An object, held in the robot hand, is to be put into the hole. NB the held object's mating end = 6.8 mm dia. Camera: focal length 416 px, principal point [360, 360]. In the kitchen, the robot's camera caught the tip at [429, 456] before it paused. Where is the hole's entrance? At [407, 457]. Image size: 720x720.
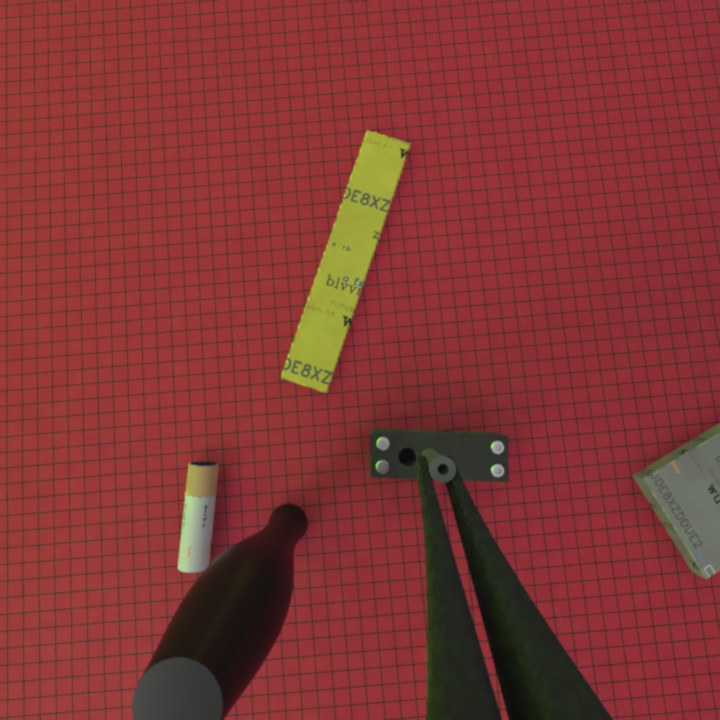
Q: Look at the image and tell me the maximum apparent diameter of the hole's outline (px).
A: 18 px
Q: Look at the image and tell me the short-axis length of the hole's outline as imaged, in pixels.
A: 18 px
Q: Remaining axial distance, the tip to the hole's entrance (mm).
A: Unclear from nearly end-on: roughly 4 to 25 mm. A side view would help.
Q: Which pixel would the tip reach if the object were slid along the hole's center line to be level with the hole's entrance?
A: [424, 452]
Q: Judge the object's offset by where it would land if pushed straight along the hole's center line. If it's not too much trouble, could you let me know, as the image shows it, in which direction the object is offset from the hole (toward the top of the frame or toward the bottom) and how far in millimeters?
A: Toward the top of the frame, 2.3 mm
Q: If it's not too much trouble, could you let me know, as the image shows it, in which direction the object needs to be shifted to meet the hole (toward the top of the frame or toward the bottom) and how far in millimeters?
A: Toward the bottom of the frame, 2.3 mm
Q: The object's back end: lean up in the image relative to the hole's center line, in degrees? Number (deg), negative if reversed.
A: -1
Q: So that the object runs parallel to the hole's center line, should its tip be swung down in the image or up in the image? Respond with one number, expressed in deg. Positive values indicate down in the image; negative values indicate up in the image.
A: 1
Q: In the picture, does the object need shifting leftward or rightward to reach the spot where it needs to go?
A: It needs shifting leftward.
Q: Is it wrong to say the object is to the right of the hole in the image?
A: No
